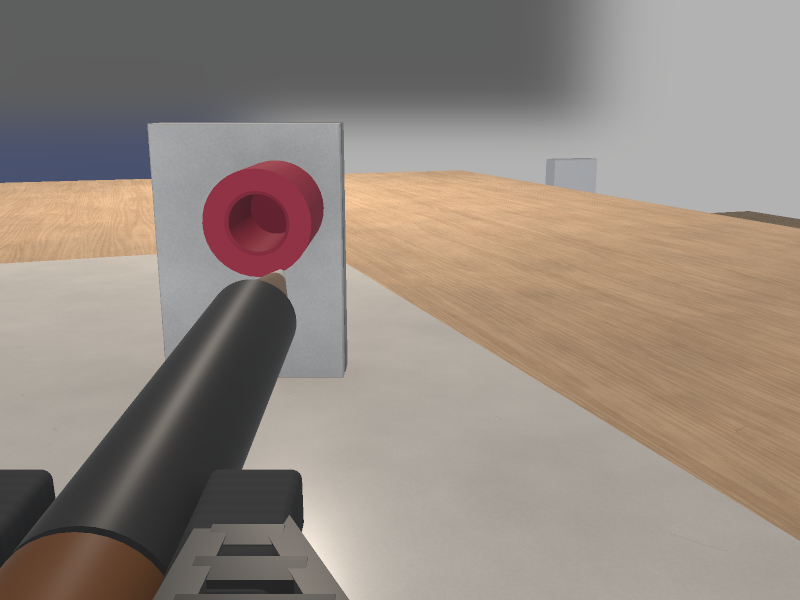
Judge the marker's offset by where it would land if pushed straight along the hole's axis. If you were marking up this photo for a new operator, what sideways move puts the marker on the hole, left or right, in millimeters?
Left, 14.9 mm
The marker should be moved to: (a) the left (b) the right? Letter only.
a
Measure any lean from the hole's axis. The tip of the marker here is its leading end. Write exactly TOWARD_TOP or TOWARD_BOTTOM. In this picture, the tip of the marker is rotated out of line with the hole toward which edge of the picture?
TOWARD_TOP
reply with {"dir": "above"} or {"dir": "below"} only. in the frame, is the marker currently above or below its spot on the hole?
{"dir": "below"}
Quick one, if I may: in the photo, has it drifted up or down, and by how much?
Down, 5.0 mm
